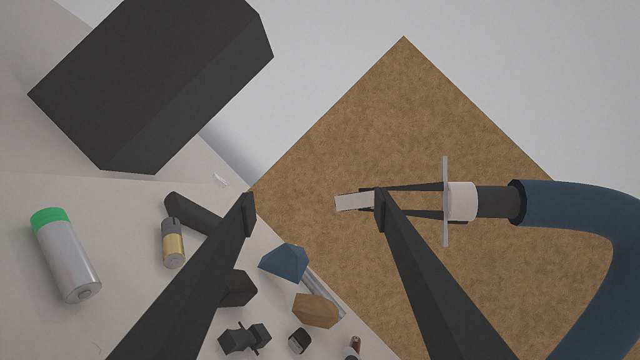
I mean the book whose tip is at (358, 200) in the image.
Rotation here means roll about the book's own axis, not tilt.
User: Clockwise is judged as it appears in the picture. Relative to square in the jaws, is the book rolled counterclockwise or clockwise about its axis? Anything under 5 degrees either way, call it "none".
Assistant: Counterclockwise
